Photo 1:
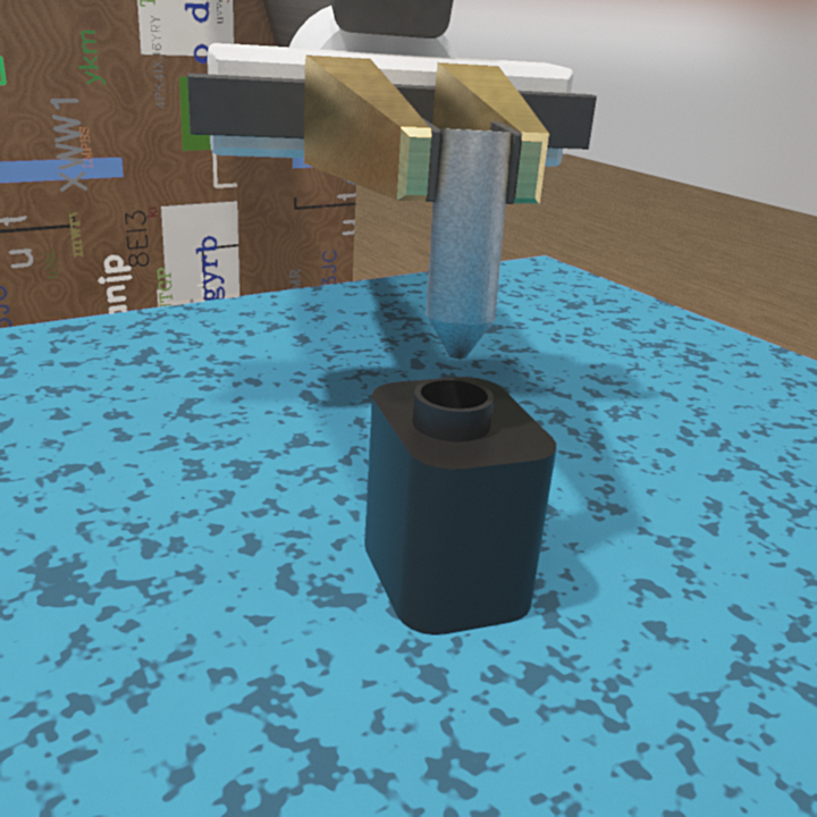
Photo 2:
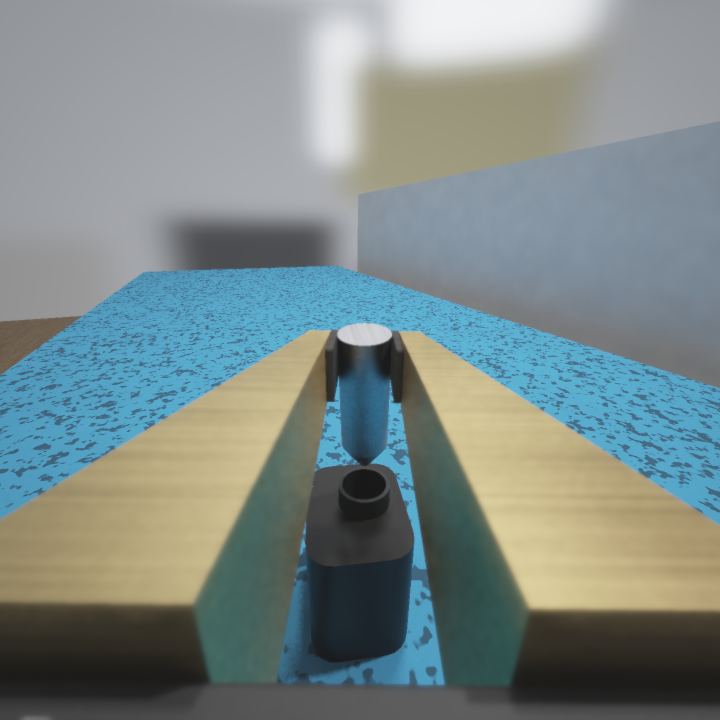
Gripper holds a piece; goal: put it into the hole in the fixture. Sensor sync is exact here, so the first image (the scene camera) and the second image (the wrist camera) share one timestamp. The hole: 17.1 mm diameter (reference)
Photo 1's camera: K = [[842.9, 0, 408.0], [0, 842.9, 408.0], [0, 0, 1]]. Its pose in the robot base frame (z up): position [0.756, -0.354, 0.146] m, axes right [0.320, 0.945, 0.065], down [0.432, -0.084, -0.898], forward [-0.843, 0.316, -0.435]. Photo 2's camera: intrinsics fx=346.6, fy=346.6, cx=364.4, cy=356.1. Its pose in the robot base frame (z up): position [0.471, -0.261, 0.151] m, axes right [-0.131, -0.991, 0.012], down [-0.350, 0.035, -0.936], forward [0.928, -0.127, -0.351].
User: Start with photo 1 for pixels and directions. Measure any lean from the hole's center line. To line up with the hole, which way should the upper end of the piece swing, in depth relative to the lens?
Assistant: Toward the lens

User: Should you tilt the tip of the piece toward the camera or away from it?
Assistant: away

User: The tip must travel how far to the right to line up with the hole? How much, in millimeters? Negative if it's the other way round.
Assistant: 0.0

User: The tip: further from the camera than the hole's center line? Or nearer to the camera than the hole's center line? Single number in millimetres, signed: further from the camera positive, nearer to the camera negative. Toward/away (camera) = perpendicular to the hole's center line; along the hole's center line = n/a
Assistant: 0.0

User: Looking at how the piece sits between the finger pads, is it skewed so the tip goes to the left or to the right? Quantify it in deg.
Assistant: 1 degree left

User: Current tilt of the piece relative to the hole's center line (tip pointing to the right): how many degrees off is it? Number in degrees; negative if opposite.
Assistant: 1

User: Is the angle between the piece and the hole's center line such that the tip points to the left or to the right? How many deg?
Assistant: 1 degree right
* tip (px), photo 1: (457, 356)
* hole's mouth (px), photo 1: (454, 393)
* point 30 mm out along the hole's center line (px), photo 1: (465, 278)
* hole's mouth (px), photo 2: (364, 483)
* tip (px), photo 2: (364, 461)
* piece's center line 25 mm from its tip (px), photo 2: (364, 407)
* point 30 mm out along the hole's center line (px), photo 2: (365, 415)
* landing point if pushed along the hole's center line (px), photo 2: (364, 483)
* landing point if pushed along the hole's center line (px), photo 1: (454, 393)
